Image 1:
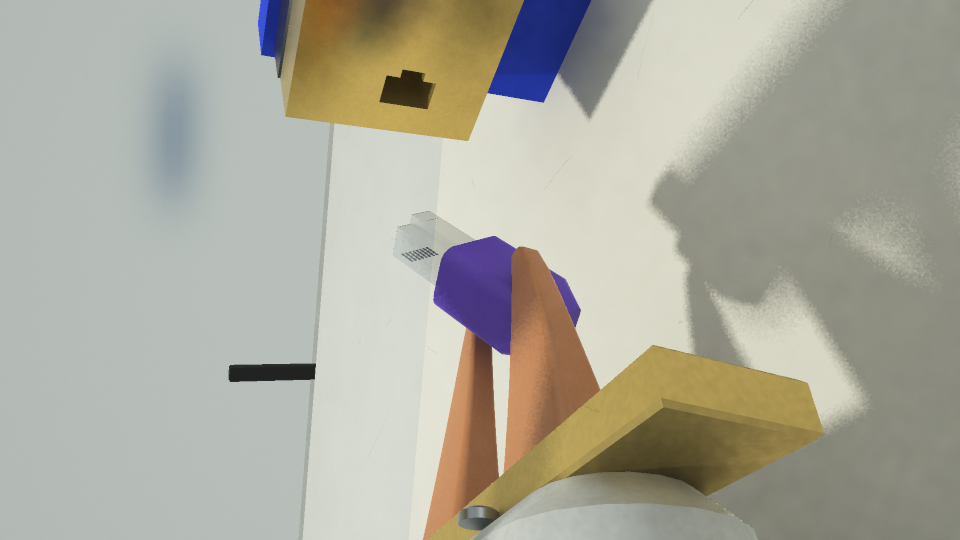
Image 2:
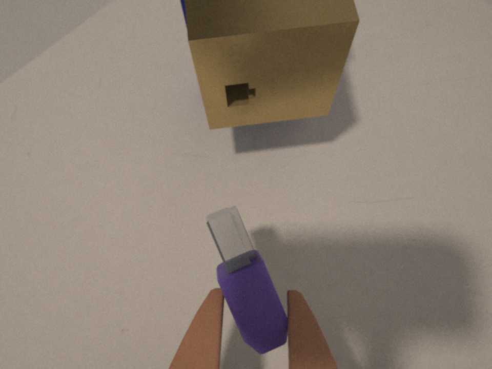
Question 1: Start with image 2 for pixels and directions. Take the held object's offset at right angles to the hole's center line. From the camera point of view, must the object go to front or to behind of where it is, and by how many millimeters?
To behind, 3.3 mm
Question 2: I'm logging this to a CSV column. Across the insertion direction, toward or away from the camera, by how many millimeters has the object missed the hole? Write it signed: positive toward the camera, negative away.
3.3
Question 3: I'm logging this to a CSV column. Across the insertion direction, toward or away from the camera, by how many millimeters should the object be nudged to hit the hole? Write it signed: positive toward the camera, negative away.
-3.3
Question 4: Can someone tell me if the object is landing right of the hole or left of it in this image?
It's landing left of it.
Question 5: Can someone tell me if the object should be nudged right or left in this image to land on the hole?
It should be nudged right.
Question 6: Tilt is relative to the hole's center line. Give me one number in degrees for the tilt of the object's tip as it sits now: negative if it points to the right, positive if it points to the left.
+15.7°
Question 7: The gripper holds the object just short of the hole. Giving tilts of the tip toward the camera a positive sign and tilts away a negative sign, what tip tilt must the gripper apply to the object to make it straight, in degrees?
-25.9°
